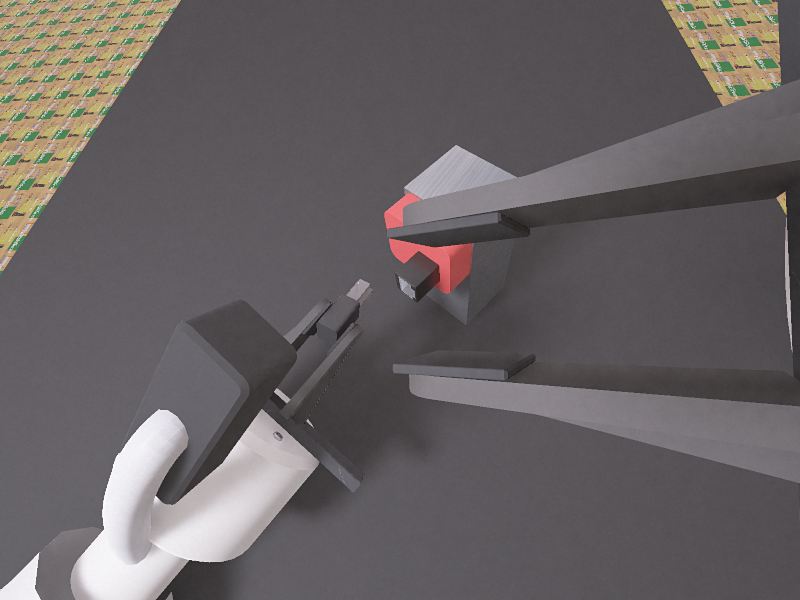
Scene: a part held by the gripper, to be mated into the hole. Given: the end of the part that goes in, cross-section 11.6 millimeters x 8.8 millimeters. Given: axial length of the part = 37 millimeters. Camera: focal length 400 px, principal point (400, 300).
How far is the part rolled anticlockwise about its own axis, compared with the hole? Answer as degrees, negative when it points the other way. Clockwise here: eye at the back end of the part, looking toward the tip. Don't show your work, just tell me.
-6.3
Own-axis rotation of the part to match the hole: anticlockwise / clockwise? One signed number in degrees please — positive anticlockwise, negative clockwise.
6.3
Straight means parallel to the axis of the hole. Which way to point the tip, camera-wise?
Toward the camera.
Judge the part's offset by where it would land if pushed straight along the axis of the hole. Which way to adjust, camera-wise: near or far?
Near.
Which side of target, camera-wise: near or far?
Far.
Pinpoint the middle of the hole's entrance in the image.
(405, 287)
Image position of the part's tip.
(364, 287)
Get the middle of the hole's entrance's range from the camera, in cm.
21.7 cm
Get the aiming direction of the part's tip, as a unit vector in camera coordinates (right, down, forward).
[0.45, -0.65, 0.61]
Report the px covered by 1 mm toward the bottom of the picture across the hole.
1.8
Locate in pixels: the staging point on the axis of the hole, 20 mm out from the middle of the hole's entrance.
(379, 312)
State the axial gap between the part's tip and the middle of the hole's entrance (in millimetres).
13.9 mm
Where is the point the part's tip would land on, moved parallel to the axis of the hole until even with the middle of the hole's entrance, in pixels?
(382, 272)
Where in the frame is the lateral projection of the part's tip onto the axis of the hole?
(387, 304)
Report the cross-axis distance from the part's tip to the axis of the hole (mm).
19.5 mm
